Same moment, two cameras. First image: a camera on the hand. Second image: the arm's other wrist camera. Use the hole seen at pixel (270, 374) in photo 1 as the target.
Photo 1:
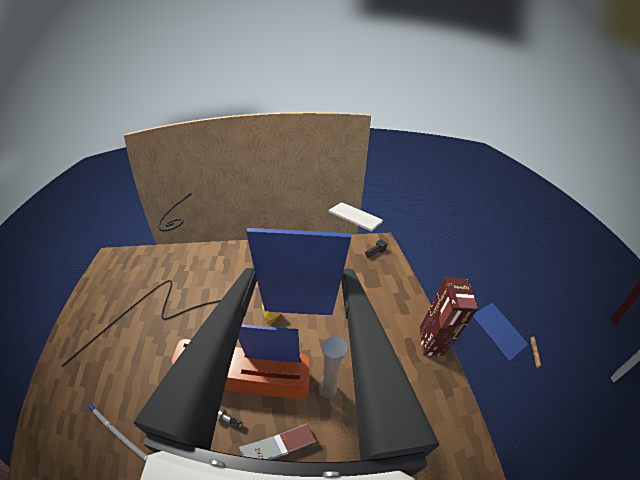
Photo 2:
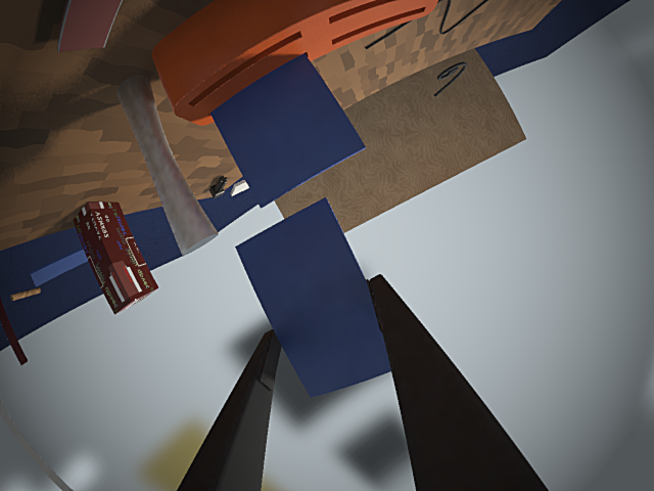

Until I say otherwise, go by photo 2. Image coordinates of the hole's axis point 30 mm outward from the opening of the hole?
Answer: (273, 119)
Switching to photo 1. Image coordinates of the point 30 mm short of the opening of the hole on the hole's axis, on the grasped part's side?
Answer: (265, 361)
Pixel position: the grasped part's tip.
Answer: (298, 312)
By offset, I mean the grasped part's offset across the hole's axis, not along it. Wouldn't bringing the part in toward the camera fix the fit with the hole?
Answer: Yes
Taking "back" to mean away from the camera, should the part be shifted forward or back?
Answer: forward
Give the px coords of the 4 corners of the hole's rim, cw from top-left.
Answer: (241, 369), (300, 375), (299, 379), (240, 373)
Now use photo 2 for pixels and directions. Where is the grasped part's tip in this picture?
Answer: (278, 223)
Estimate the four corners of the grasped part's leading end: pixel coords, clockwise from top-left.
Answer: (234, 246), (325, 197), (326, 197), (237, 246)
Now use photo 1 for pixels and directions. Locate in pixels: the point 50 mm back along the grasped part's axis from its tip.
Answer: (298, 278)
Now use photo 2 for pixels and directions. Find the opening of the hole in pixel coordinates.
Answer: (242, 67)
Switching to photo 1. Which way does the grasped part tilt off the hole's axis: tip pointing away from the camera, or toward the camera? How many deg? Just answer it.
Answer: away, 11 degrees
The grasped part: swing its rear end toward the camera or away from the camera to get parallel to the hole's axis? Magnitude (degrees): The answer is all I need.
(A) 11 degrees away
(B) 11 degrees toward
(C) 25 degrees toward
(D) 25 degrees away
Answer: A
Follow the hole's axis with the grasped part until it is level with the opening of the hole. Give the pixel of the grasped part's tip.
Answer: (300, 350)
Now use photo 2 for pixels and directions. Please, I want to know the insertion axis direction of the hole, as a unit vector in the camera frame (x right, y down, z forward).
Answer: [-0.49, -0.86, -0.12]
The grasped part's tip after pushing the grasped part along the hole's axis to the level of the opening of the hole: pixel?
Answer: (222, 119)
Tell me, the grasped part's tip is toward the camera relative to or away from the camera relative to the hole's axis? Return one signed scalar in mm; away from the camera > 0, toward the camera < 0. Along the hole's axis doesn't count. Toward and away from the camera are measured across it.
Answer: +34.5
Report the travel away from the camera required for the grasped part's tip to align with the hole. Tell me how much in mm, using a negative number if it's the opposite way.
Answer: -34.5
